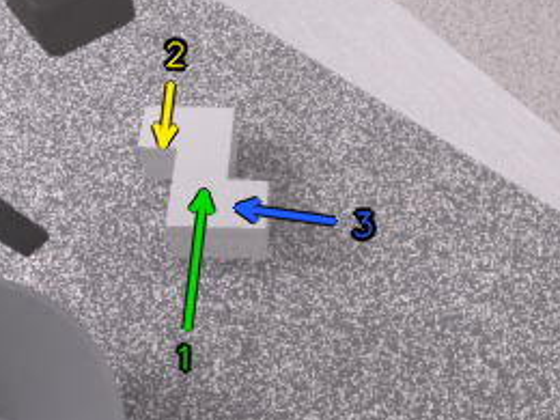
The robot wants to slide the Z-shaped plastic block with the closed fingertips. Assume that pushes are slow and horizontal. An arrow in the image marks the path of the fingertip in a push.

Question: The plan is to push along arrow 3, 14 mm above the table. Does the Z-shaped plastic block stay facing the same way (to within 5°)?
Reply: No.

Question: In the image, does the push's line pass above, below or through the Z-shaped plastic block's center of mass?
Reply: Below it

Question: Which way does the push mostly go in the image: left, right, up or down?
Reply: left
